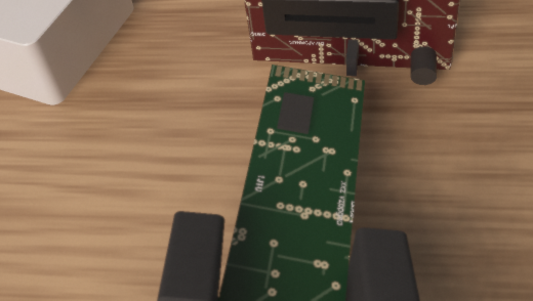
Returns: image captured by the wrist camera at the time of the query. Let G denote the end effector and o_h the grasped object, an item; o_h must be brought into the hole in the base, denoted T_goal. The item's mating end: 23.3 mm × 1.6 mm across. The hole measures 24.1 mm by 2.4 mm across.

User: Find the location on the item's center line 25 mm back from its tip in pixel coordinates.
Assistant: (305, 150)

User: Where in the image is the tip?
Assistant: (317, 73)

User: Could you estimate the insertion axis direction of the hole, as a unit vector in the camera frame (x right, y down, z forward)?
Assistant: [0.17, -0.72, 0.67]

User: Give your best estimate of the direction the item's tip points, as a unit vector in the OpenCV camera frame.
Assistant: [0.18, -0.67, 0.72]

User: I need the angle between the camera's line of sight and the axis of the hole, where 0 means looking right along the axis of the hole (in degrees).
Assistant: 44°

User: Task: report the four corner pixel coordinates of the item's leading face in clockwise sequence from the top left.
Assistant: (272, 63), (365, 79), (364, 84), (271, 68)

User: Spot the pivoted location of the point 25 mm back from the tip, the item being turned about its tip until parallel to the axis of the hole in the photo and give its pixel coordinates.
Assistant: (306, 155)

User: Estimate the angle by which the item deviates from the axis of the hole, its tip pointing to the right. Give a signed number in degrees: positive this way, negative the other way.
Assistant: 1

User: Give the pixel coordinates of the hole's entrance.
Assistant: (329, 19)

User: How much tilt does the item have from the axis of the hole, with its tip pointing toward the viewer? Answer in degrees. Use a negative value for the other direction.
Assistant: -4

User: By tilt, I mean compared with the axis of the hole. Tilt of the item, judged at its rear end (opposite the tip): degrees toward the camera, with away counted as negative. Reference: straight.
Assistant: 4°

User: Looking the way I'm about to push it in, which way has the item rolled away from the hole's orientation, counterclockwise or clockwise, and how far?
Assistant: Clockwise, 9°.

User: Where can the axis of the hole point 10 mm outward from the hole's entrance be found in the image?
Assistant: (325, 45)

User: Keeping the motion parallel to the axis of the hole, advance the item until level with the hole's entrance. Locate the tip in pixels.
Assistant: (325, 19)

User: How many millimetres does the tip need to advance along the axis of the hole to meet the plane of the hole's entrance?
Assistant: 19.9 mm
